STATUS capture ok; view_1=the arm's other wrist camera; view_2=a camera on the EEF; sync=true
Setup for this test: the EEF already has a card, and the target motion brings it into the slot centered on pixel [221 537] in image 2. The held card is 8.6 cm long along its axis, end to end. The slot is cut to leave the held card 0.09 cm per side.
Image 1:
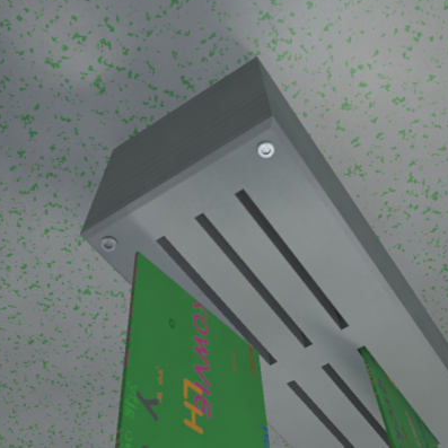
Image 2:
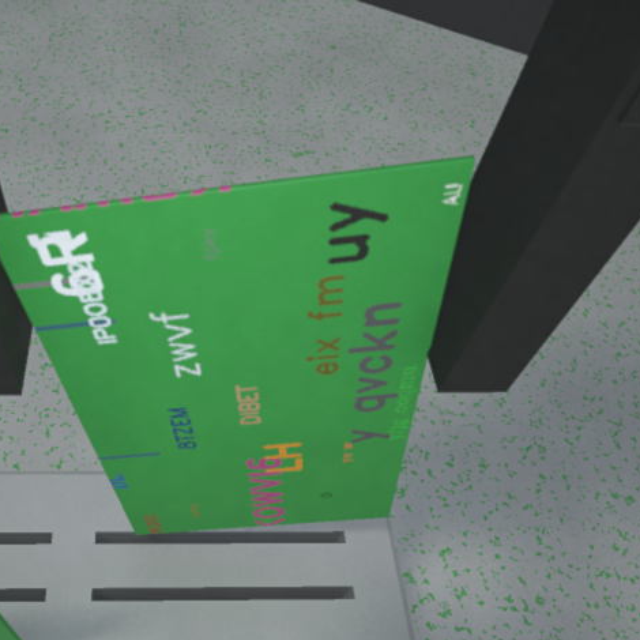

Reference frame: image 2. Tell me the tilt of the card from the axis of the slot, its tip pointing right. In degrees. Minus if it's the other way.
+11

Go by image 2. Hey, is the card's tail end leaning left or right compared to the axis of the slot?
Left

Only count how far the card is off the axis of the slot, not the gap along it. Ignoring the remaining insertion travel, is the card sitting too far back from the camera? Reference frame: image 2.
Yes.

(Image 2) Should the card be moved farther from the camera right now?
No

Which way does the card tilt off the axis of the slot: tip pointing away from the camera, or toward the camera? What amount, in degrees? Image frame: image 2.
0°

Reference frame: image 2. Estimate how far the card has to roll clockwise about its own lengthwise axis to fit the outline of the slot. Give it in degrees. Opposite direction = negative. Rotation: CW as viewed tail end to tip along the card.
0

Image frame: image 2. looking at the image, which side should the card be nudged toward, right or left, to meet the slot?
left

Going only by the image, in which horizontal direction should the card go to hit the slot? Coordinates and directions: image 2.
Leftward
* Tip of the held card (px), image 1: [203, 306]
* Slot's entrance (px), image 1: [221, 305]
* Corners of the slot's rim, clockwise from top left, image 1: [155, 240], [164, 235], [277, 361], [270, 365]
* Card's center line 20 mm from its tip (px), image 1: [205, 381]
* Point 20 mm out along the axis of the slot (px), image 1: [221, 364]
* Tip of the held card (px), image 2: [259, 524]
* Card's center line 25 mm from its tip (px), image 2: [252, 466]
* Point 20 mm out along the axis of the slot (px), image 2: [230, 502]
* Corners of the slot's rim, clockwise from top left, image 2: [95, 532], [344, 531], [346, 543], [94, 544]
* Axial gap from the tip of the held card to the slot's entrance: 7.0 mm
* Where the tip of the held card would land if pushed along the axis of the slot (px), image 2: [255, 536]
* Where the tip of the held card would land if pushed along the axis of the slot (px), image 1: [204, 288]

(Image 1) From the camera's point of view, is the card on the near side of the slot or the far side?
The near side.

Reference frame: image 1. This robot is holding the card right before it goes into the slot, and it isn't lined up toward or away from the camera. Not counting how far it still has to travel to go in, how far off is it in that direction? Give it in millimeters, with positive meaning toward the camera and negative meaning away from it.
+6.1 mm
